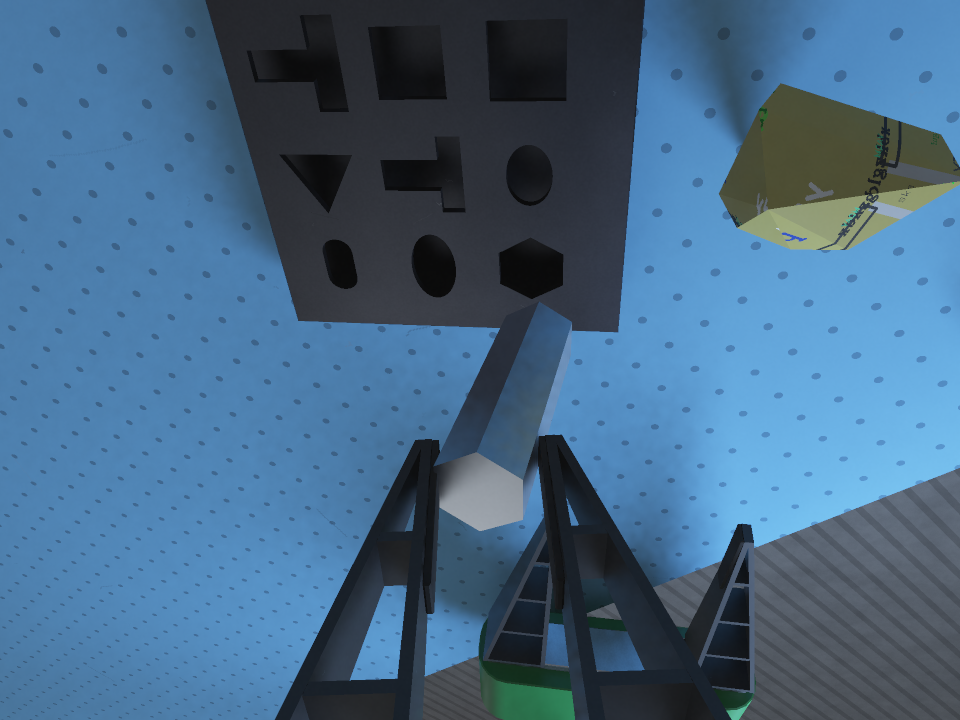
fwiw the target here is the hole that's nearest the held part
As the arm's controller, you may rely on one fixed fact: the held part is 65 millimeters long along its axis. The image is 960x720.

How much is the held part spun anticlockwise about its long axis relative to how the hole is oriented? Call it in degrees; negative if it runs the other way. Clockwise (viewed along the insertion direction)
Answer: 0

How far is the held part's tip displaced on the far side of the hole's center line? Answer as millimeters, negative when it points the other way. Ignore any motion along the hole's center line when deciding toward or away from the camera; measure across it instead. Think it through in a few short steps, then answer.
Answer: Tip at (538, 335), hole at (531, 269)
Gap along the axis ≈ 44.8 mm
Pushed straight in, it lands at (548, 248)
Its miss has a component of 22.5 px nearer to the camera
Scale that way ≈ 2.57 px/mm
Offset = 22.5 / 2.57 = 8.8 mm
Final answer: -8.8

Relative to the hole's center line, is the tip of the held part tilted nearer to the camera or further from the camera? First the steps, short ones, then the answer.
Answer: If it were straight, the held part would be seen about 39° from end-on
It's seen about 31° from end-on
Its tail end leans 39 - 31 = 8° nearer to the camera, so its tip points further from the camera
Final answer: Further

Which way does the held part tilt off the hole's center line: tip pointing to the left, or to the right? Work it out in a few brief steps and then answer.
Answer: Tip at (538, 335)
50 mm back along its center line: (495, 447)
If it were straight, that would be at (522, 476)
The difference has a component of 29.7 px to the left
At about 4.53 px/mm, that's 29.7 / 4.53 = 6.6 mm
Its tail end leans asin(6.6 / 50) = 8° that way, so its tip points to the right
Final answer: Right
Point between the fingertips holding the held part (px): (489, 451)
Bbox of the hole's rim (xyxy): [498, 239, 563, 297]
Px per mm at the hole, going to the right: 3.0
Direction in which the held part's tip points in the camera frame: [0.25, -0.51, 0.82]
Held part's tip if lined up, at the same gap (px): (518, 356)
